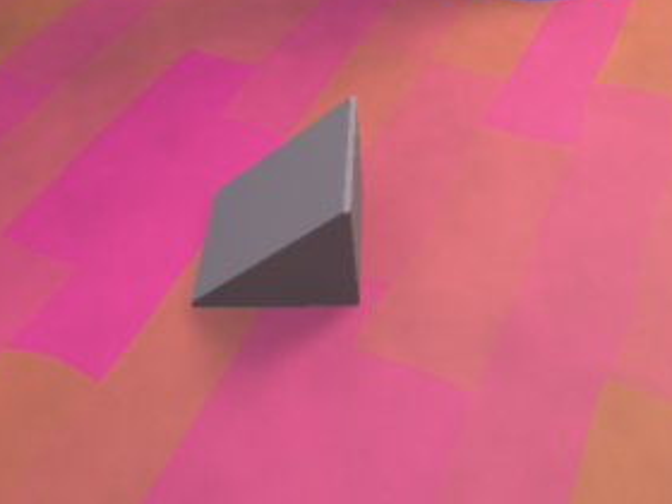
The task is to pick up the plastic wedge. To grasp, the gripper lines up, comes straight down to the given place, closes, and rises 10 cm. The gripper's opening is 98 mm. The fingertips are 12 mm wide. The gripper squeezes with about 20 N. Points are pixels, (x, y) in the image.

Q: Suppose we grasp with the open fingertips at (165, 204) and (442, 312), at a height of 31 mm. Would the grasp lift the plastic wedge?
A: No.
